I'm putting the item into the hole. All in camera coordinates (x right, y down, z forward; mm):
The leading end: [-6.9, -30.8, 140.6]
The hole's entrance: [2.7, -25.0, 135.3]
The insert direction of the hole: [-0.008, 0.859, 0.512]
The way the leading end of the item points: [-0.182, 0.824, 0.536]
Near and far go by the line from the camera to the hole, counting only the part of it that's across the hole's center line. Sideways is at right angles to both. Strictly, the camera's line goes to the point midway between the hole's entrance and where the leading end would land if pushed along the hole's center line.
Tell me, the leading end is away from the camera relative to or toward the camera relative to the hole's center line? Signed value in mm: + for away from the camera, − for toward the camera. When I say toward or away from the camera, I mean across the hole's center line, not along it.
7.6
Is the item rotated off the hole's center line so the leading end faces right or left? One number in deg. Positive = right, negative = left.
-10
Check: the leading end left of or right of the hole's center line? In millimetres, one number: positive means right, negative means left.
-9.5
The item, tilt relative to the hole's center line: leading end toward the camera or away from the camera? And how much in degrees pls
Away, 2°
